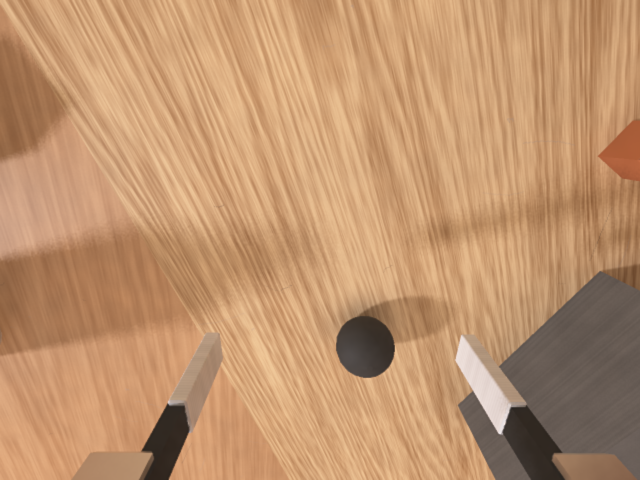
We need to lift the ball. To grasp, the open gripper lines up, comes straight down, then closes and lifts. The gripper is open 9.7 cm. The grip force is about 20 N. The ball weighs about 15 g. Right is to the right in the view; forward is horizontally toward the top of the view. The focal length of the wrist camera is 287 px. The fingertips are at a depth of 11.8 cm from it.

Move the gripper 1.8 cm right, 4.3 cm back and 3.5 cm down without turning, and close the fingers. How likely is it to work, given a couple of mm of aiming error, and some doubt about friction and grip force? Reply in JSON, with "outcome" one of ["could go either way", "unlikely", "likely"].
{"outcome": "unlikely"}
